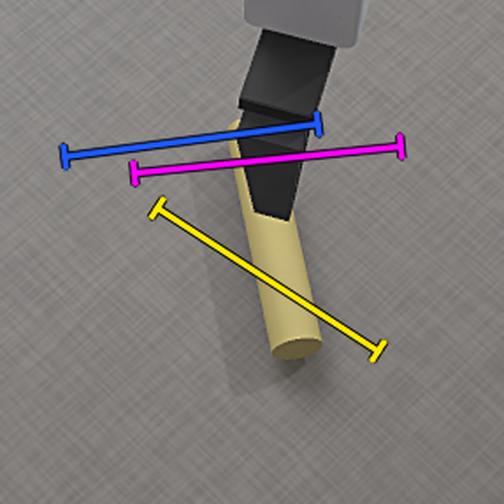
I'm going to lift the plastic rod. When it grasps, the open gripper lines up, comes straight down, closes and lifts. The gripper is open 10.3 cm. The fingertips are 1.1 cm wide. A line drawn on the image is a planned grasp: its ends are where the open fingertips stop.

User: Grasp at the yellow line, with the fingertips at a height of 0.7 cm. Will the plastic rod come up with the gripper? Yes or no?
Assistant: Yes
